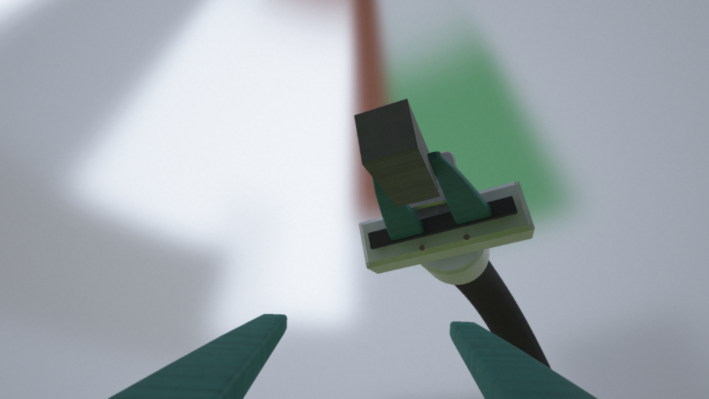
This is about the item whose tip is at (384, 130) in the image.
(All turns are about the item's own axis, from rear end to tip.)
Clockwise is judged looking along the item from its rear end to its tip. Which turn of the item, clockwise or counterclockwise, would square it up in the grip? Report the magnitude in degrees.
Clockwise, 1°
